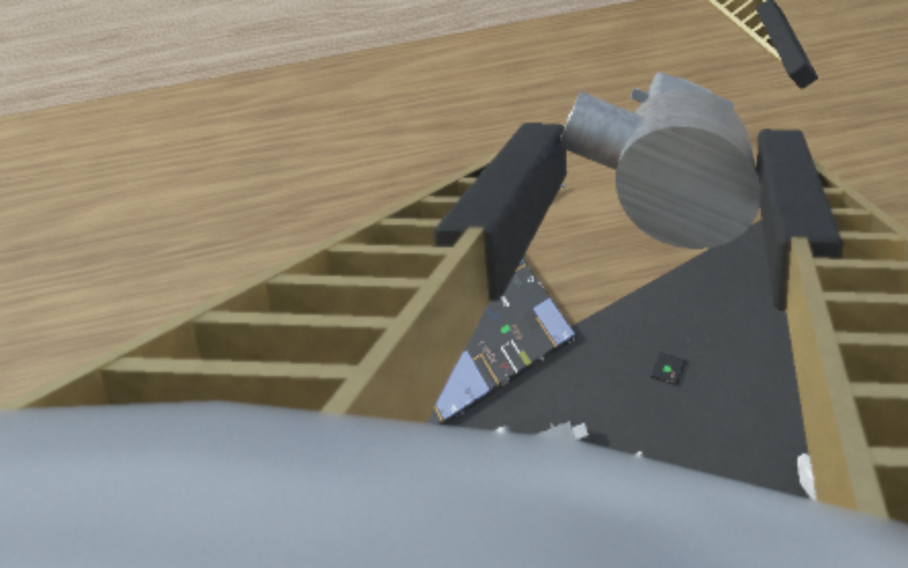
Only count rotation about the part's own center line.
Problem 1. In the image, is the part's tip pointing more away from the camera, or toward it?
Away

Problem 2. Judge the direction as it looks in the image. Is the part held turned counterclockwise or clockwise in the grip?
Clockwise
